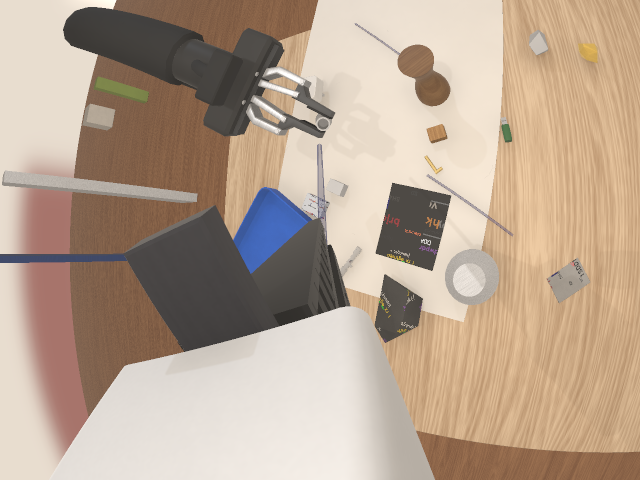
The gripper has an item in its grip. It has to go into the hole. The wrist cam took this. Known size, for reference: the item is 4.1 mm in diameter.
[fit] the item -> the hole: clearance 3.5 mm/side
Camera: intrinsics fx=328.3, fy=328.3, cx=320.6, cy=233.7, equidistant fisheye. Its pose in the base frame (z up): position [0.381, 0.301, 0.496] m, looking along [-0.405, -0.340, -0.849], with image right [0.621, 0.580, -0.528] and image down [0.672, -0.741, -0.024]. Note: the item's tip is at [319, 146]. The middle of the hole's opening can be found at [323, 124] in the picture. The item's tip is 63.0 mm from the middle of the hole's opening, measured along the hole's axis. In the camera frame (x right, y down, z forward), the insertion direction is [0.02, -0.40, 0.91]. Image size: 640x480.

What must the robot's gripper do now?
Swing the item's tail end 9° toward the top of the picture, pivoting on its leading end. Shift the item 13.6 mm toward the top of the picture. Then guide it straight in.
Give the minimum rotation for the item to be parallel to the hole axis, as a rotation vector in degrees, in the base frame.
[-5, -7, 4]
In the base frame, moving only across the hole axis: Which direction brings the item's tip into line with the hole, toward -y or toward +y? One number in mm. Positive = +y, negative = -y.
+12.3
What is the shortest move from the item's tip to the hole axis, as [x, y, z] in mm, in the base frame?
[-4.8, 12.3, 3.9]
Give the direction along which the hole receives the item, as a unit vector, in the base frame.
[-0.63, 0.00, -0.78]
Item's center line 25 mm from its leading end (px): [319, 155]
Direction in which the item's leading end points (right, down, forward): [-0.01, -0.54, 0.84]
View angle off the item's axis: 17°
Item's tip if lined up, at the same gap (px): [321, 130]
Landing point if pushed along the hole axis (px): [321, 137]
